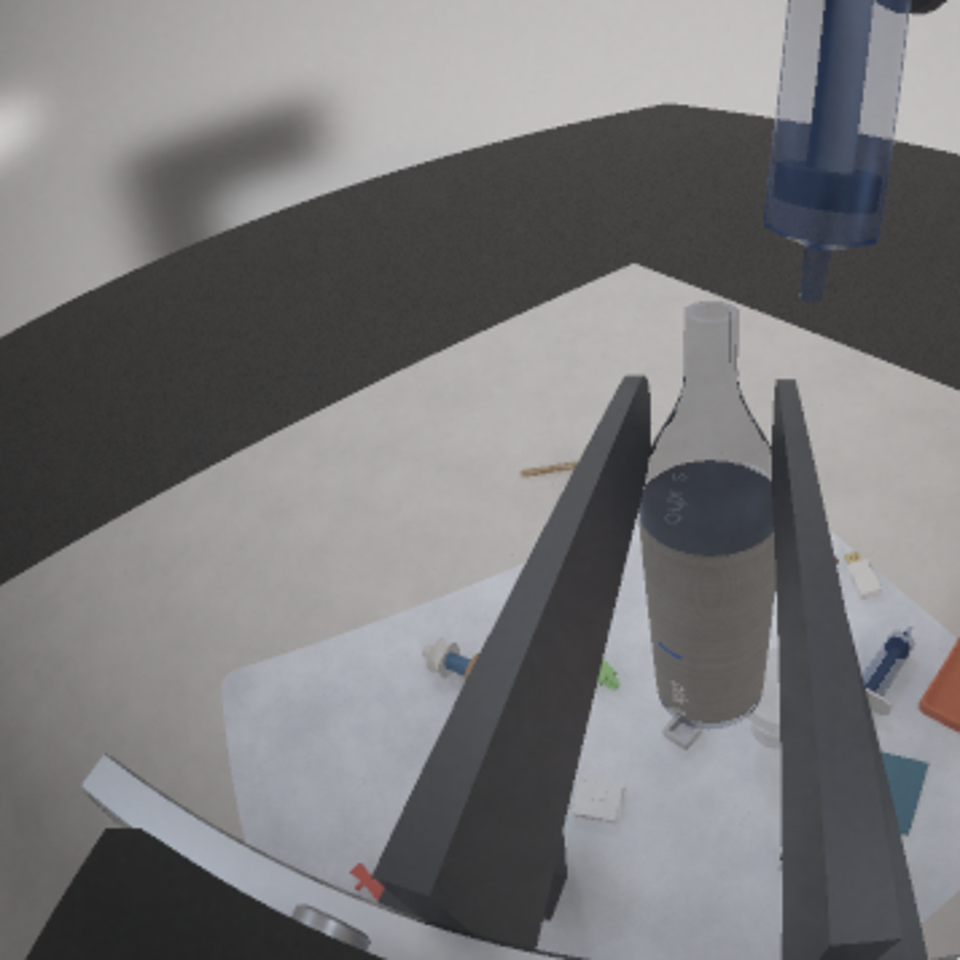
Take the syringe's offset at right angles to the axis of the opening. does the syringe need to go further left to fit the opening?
yes
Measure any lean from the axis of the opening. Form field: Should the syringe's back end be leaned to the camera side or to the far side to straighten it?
The back end should be leaned 4° to the camera side.
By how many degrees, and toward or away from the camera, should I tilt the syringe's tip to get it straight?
4 degrees, away from the camera.
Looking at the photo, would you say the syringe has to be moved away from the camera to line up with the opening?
No
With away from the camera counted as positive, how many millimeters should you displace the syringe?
-6.6 mm
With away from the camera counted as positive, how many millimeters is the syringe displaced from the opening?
6.6 mm
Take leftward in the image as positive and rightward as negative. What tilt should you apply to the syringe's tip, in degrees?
-5°
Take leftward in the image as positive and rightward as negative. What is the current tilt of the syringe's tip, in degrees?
5°
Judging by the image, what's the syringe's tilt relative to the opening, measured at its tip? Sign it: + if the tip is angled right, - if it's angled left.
-5°
